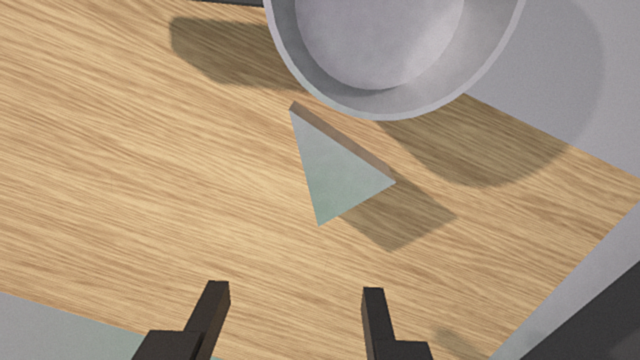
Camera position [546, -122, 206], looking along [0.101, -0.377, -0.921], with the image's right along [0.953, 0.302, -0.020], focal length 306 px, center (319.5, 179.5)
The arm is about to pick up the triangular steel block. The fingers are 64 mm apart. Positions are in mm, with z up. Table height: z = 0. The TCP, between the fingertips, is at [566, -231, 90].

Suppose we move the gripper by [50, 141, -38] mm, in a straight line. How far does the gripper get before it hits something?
All the way

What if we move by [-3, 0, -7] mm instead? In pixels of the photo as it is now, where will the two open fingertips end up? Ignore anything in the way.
[228, 279] and [353, 284]

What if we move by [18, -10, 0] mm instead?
[261, 312] and [387, 318]

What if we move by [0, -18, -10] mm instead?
[230, 300] and [347, 305]

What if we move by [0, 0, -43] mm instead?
[250, 239] and [354, 244]

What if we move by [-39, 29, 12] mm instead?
[141, 234] and [299, 240]

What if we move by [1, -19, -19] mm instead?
[235, 291] and [347, 295]

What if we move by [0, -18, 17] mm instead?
[212, 346] and [351, 352]
